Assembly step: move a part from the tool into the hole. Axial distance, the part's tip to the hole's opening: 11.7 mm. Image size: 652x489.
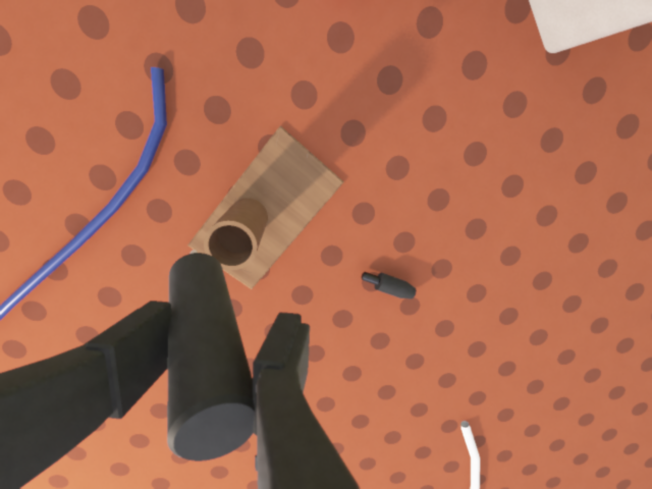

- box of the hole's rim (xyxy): [208, 225, 252, 266]
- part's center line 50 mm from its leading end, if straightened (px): x=124, y=329
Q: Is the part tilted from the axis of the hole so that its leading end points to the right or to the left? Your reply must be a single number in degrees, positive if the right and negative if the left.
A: -19
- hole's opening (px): x=230, y=246
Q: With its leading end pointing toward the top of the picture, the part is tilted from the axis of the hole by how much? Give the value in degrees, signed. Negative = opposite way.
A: 8
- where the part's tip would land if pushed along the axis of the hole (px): x=202, y=242
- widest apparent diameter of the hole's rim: 45 px
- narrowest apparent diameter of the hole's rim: 40 px
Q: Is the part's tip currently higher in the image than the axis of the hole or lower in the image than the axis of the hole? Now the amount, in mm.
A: higher, 2 mm
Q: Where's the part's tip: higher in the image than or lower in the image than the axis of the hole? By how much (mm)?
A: higher, 2 mm
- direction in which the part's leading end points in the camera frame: [-0.40, -0.42, 0.81]
